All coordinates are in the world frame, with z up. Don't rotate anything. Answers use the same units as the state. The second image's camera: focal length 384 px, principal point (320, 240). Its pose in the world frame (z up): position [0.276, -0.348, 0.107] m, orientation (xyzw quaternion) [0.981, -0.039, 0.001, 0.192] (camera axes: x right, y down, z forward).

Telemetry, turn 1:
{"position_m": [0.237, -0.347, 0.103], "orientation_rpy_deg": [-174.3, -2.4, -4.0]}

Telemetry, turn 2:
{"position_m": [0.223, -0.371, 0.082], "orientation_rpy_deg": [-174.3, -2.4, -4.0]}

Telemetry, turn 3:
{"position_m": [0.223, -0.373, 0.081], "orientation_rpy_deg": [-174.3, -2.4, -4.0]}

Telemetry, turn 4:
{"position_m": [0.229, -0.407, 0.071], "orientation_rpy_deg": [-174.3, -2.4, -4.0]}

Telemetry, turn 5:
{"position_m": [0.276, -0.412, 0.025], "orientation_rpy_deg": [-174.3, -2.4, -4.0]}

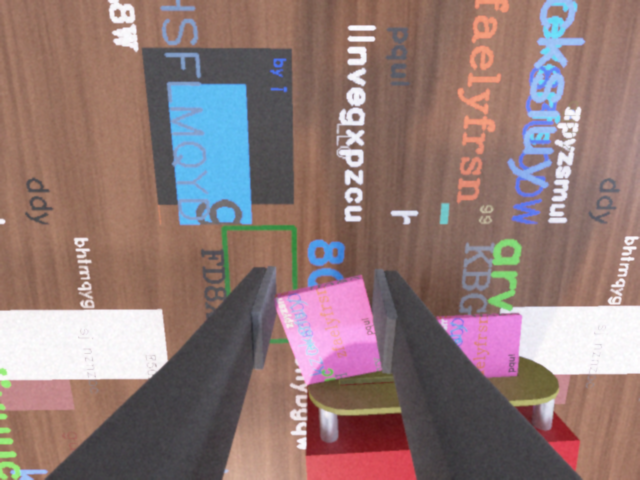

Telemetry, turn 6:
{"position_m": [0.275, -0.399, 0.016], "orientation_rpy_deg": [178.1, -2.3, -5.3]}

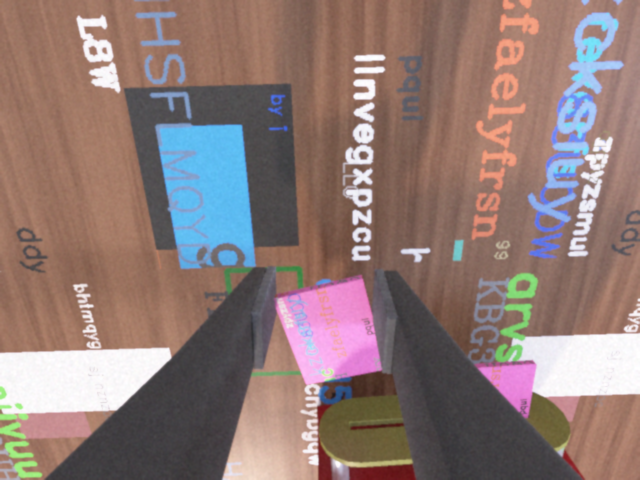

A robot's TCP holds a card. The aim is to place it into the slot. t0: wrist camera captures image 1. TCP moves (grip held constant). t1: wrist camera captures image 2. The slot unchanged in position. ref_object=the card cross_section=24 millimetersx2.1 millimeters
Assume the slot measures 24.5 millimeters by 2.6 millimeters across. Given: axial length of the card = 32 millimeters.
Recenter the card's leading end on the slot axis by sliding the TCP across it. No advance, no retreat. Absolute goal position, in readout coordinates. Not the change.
[0.287, -0.399, 0.020]

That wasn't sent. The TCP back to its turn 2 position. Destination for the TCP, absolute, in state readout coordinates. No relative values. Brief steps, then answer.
Now at [0.275, -0.399, 0.016]
Move by [-0.052, 0.028, 0.066]
x: 0.275 - 0.052 = 0.223
y: -0.399 + 0.028 = -0.371
z: 0.016 + 0.066 = 0.082
Final answer: [0.223, -0.371, 0.082]
